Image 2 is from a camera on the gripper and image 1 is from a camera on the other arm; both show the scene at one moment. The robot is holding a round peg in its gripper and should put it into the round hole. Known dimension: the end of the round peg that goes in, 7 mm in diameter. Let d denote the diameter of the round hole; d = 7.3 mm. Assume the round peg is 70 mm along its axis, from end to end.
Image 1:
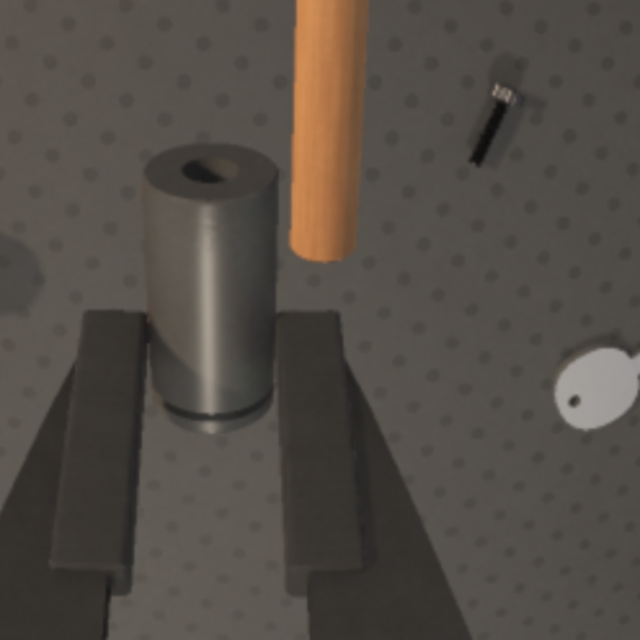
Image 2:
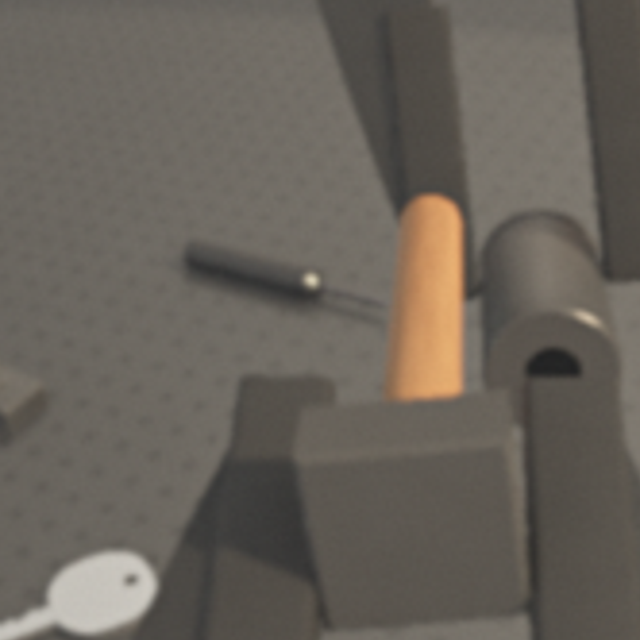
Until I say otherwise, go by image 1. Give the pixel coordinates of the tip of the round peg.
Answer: (323, 247)
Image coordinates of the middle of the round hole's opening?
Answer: (210, 170)
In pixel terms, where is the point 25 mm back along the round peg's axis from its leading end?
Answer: (331, 25)
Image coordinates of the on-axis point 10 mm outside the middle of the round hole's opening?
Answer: (209, 96)
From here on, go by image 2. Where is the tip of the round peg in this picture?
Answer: (430, 222)
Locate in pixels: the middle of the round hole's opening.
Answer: (552, 373)
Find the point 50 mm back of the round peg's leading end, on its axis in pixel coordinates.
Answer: (420, 421)
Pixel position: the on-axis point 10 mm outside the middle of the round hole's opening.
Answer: (557, 410)
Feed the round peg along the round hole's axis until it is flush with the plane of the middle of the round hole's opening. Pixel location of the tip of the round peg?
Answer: (430, 218)
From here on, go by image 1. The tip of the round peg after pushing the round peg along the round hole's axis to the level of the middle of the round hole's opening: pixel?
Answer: (322, 259)
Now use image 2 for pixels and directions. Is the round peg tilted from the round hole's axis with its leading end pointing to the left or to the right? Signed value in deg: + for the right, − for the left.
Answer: 0
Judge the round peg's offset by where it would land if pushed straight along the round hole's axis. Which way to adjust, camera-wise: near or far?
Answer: Far.
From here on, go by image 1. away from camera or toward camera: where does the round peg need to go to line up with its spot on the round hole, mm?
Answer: away from camera, 21.7 mm
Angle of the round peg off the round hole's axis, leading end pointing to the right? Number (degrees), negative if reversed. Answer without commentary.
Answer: 0
